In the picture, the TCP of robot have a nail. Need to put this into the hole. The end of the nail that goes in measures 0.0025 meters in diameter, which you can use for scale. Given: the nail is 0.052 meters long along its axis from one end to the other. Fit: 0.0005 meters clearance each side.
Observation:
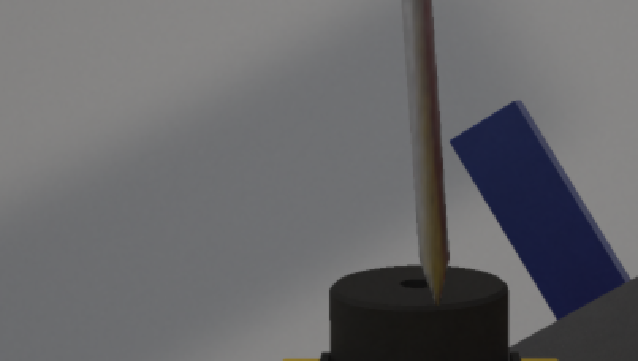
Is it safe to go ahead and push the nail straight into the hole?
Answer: No. Swing the nail's rear end 3° right, pivoting on its tip. Move the nail 1.6 mm left and 8.1 mm away from the camera. Then guide it straight in.
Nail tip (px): (437, 304)
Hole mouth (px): (418, 283)
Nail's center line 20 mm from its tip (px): (421, 64)
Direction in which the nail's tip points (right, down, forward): [0.07, 1.00, 0.07]
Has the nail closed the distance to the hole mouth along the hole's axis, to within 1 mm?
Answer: Yes
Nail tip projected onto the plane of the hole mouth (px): (437, 305)
